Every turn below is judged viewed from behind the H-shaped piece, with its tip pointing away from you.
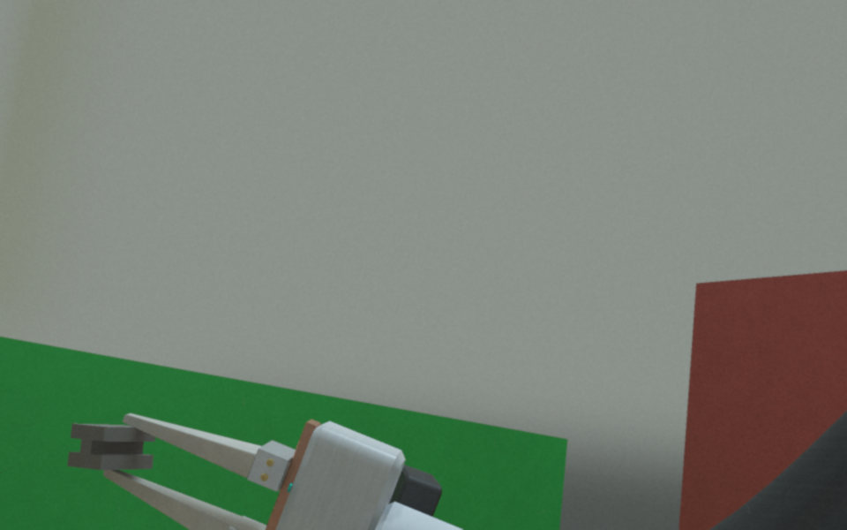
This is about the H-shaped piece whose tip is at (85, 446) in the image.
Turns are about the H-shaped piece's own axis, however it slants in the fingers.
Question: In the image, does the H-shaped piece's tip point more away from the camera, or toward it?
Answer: Toward
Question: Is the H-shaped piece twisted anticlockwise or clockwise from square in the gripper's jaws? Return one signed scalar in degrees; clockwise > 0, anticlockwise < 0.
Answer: +19
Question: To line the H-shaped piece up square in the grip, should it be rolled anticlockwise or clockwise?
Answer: Anticlockwise
